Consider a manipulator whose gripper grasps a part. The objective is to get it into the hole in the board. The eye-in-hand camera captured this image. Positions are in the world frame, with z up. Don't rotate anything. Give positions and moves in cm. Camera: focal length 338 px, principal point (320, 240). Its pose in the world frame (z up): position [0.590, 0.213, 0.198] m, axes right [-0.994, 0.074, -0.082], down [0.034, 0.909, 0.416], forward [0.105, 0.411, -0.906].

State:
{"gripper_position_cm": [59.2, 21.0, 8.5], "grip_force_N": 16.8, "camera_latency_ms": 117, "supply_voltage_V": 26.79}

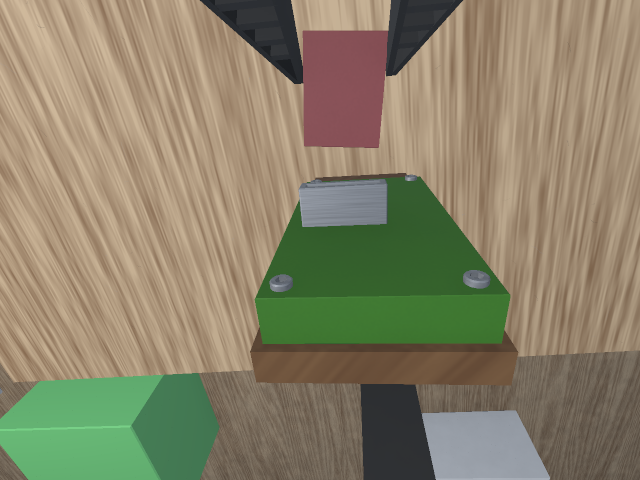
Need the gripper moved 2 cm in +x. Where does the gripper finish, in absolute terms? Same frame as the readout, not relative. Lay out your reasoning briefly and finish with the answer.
Now at [59.2, 21.0, 8.5]
Move by [2.0, 0.0, 0.0]
x: 59.2 + 2.0 = 61.2
y: 21.0 + 0.0 = 21.0
z: 8.5 + 0.0 = 8.5
=> [61.2, 21.0, 8.5]
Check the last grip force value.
16.8 N
